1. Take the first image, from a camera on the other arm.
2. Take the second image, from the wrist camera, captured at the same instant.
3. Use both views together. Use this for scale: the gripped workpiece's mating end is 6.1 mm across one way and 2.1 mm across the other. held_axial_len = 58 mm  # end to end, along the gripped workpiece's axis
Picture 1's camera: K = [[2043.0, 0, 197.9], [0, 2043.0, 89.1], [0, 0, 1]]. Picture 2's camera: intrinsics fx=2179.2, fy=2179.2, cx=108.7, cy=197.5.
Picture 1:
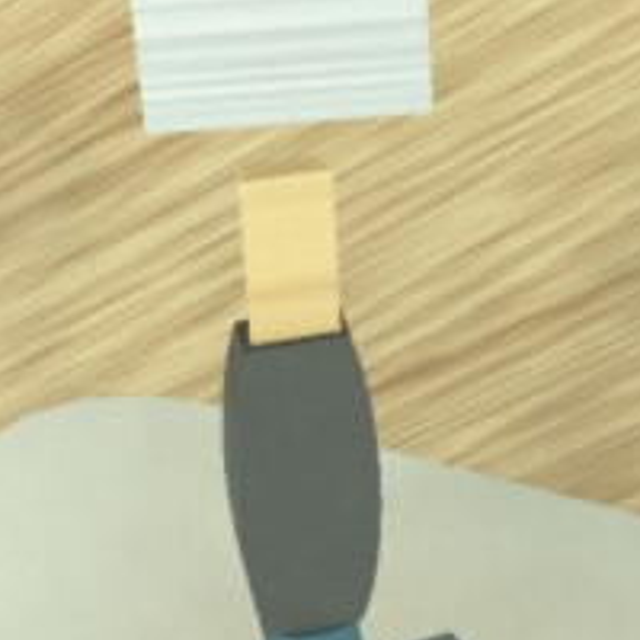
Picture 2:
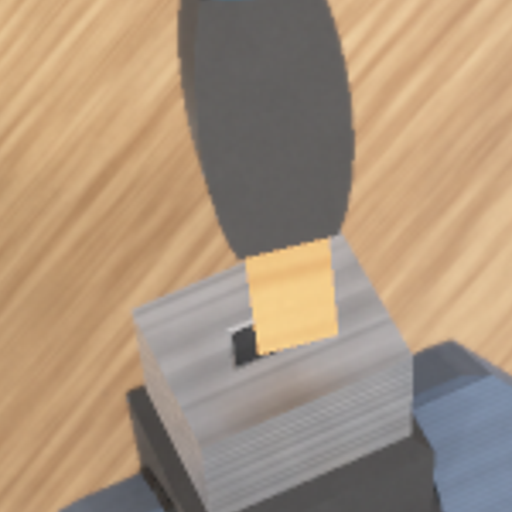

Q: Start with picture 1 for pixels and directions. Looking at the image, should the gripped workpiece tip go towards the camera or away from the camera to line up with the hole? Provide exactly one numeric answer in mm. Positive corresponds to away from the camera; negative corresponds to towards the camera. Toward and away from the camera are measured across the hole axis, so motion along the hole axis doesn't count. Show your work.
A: Picture 1: tip at (282, 168), hole at (286, 83)
Picture 2: tip at (294, 334), hole at (270, 332)
Let g be the gap along the axis, d the offset away from picture 1's camera, and s the offset to the right in picture 1
s ≈ -0.7 mm
In picture 1 it looks 5.4 mm out along the axis: 0.93 g - 0.37 d = 5.4
In picture 2 it looks -0.3 mm out along the axis: 0.48 g + 0.82 d - 0.31 s = -0.3
Solving: g = 4.5 mm, d = -3.3 mm
Answer: 3.3

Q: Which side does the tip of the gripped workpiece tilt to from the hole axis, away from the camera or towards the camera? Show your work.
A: Tip at (282, 168)
30 mm back along its center line: (304, 523)
If it were straight, that would be at (314, 560)
The difference has a component of 34.1 px away from the camera
At about 8.23 px/mm, that's 34.1 / 8.23 = 4.1 mm
Its tail end leans asin(4.1 / 30) = 8° that way, so its tip points towards the camera
Answer: Towards

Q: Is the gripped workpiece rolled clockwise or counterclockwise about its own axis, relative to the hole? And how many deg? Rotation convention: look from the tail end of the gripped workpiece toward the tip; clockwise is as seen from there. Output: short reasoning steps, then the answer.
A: Across its tip, its midline runs from (236, 175) to (327, 161)
Matched to the hole, that would run from (235, 171) to (328, 165)
So it's rolled about 10° clockwise
Answer: 10° clockwise

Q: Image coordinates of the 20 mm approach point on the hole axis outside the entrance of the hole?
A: (308, 354)

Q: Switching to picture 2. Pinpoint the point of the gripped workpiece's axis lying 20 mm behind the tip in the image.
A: (273, 161)

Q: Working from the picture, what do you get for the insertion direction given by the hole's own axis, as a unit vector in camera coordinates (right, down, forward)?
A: [0.10, 0.53, 0.84]

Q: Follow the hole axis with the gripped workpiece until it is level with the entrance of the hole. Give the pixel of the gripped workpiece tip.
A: (296, 362)

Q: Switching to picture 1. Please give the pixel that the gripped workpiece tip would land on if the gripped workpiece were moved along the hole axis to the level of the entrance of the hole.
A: (276, 103)

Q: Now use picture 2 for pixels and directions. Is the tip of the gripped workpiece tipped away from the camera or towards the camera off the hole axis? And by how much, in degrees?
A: 8° towards

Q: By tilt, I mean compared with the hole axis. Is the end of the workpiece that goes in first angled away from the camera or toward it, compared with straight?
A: toward

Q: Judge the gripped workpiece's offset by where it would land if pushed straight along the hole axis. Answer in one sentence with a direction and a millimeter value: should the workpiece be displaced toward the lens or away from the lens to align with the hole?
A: It should be displaced 2.7 mm away from the lens.

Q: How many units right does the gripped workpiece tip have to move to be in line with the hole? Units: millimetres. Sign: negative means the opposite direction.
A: -1.8

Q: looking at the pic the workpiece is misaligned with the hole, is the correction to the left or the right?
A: to the left
